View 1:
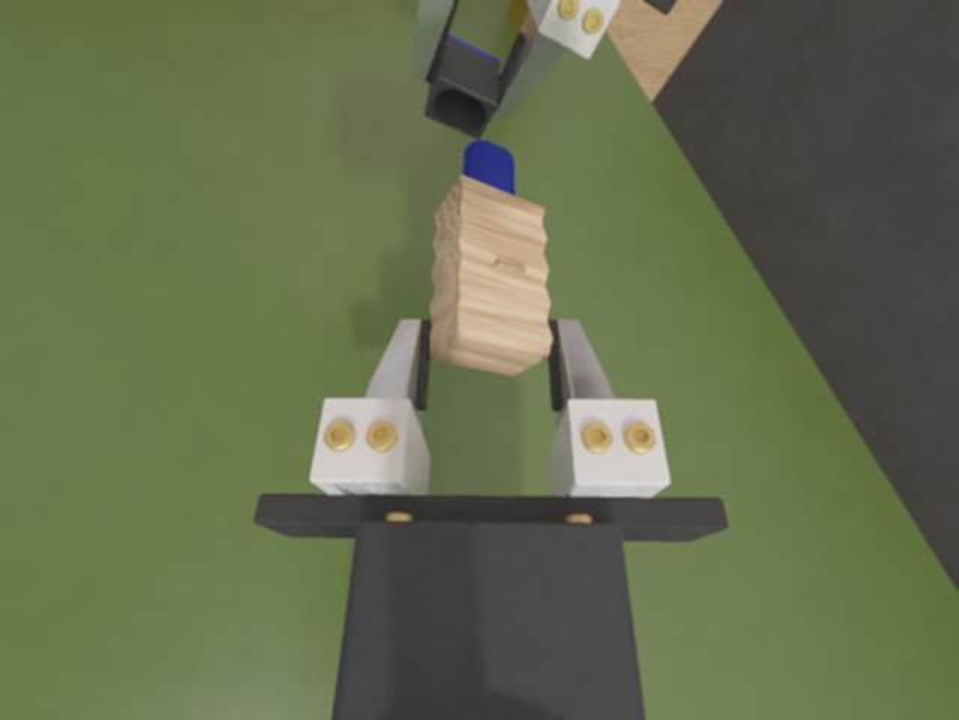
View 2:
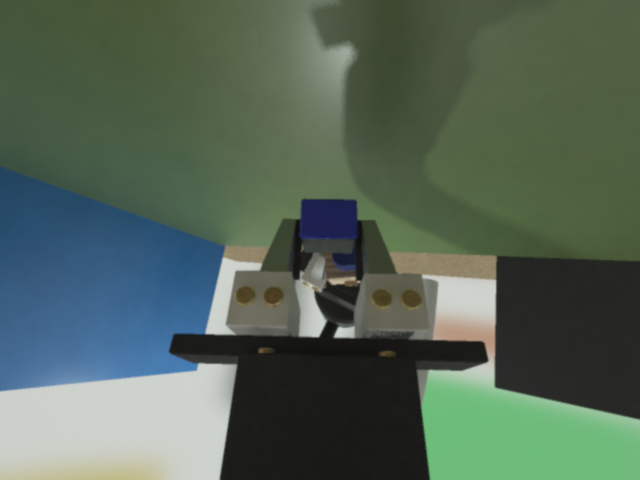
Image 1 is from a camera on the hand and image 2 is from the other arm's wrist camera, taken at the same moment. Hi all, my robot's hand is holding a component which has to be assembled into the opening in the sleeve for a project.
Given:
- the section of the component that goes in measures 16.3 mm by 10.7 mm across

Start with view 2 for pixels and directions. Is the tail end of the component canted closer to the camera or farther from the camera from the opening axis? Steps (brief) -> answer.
Tip at (348, 254)
50 mm back along its center line: (349, 267)
If it were straight, that would be at (343, 271)
The difference has a component of 4.8 px farther from the camera
At about 1.52 px/mm, that's 4.8 / 1.52 = 3.2 mm
Its tail end leans asin(3.2 / 50) = 4° that way, so its tip points closer to the camera
=> farther
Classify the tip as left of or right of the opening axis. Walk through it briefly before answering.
Tip at (348, 254), opening at (328, 236)
Gap along the axis ≈ 19.8 mm
Pushed straight in, it lands at (351, 244)
Its miss has a component of 24.1 px right
Scale that way ≈ 2.32 px/mm
Offset = 24.1 / 2.32 = 10.4 mm
=> right
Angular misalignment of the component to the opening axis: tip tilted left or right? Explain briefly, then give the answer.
Tip at (348, 254)
50 mm back along its center line: (349, 267)
If it were straight, that would be at (343, 271)
The difference has a component of 5.9 px right
At about 1.54 px/mm, that's 5.9 / 1.54 = 3.8 mm
Its tail end leans asin(3.8 / 50) = 4° that way, so its tip points left
=> left
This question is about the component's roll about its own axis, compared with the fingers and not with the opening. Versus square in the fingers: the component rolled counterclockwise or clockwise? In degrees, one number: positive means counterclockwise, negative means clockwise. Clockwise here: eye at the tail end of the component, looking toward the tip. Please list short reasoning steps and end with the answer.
Across its tip, its midline runs from (333, 256) to (364, 253)
Square in the fingers, that would run from (334, 248) to (362, 261)
So it's rolled about 30° clockwise
=> -30
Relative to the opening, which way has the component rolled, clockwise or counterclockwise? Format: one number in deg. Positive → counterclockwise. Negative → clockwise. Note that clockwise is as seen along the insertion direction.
-5
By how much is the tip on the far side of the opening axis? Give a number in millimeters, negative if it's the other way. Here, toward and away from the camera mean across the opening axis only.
-2.1
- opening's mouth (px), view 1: (460, 111)
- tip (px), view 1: (489, 156)
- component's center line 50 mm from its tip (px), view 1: (489, 299)
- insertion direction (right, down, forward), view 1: [0.06, -0.89, 0.45]
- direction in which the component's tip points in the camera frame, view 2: [-0.11, -0.22, -0.97]
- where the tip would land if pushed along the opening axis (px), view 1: (492, 114)
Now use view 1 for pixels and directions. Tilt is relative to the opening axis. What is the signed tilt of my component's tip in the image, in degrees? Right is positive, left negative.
-4°
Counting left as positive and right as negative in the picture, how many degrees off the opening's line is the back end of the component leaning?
-4°
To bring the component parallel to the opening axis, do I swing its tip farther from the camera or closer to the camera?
farther
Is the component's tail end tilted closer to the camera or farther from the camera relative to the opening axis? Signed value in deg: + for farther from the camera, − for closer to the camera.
4
